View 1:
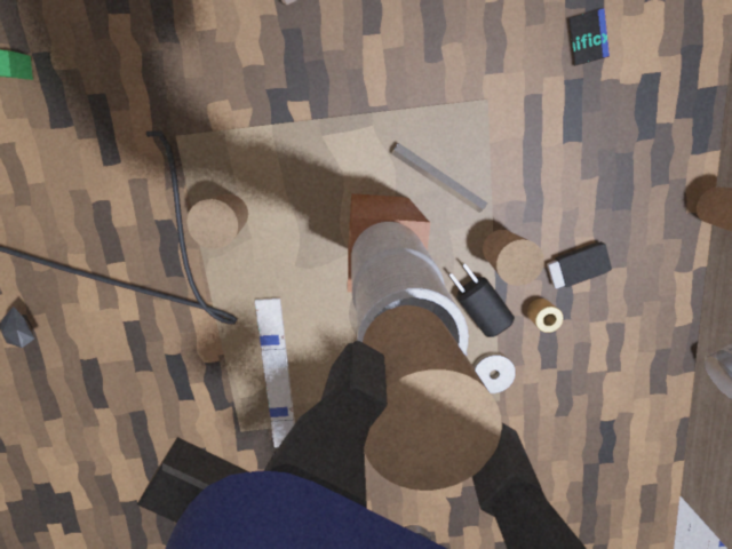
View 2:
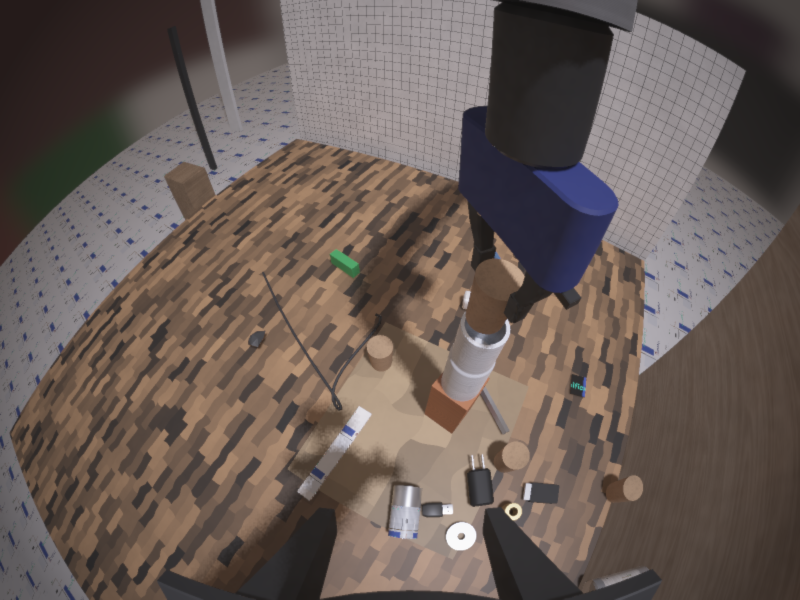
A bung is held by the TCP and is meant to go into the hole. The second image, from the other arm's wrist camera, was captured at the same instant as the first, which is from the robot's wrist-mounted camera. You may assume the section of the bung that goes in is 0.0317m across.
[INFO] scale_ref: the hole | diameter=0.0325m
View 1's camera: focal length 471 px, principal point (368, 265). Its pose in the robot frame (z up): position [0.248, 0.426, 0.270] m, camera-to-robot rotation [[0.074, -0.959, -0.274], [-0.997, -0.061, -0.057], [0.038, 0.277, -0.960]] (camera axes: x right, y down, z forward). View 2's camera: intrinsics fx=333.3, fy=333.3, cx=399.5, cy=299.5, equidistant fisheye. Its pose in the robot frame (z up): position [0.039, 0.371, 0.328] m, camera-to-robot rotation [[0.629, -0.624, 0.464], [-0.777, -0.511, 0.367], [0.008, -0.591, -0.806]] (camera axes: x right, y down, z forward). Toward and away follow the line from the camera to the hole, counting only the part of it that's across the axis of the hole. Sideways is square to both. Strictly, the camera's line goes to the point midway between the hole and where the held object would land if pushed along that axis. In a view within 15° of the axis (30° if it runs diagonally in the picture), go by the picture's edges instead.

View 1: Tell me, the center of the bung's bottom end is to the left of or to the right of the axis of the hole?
left

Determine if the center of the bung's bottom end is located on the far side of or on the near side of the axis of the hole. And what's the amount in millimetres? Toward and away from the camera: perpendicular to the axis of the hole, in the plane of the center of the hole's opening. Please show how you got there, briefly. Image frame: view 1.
View 1: leading end at (406, 346), hole at (413, 341)
View 2: leading end at (484, 317), hole at (485, 325)
Let g be the gap along the axis, d the offset away from view 1's camera, and s the offset to the right in view 1
s ≈ -2.7 mm
In view 1 it looks 0.9 mm out along the axis: 0.44 g + 0.9 d + 0.02 s = 0.9
In view 2 it looks 5.7 mm out along the axis: 0.57 g - 0.81 d + 0.11 s = 5.7
Solving: g = 7.1 mm, d = -2.4 mm
So: 2.4 mm to the near side

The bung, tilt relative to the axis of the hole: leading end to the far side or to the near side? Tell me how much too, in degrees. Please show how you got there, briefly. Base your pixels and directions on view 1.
Leading end at (406, 346)
30 mm back along its center line: (421, 397)
If it were straight, that would be at (418, 396)
The difference has a component of 1.8 px to the far side
At about 3.27 px/mm, that's 1.8 / 3.27 = 0.6 mm
Its back end leans asin(0.6 / 30) = 1° that way, so its leading end points to the near side
So: 1° to the near side

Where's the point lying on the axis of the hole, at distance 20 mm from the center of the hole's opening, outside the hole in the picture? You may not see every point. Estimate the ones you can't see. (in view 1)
(421, 370)

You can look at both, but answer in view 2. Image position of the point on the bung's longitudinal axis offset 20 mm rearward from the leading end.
(491, 301)

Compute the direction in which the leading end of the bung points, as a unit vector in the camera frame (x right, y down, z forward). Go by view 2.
[-0.02, 0.57, 0.82]

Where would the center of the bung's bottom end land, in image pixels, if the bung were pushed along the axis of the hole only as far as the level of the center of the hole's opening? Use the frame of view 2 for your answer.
(482, 322)

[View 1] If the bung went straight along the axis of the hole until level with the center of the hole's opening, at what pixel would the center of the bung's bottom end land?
(403, 337)
